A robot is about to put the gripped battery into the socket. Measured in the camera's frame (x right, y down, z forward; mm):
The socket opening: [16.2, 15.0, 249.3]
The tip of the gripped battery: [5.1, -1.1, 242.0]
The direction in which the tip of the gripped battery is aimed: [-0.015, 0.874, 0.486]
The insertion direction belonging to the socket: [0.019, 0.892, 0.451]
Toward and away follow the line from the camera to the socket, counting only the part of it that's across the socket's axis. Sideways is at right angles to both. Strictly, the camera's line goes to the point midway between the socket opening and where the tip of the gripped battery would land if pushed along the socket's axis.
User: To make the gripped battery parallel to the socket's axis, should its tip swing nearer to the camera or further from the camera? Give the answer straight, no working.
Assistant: Nearer
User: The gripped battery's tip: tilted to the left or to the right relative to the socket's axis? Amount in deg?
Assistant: 2.0 deg left
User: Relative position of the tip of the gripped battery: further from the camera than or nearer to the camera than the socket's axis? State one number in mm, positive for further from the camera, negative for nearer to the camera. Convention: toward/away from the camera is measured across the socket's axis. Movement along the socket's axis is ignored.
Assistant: 0
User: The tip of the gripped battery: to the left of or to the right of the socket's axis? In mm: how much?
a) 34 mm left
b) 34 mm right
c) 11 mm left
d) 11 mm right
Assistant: c
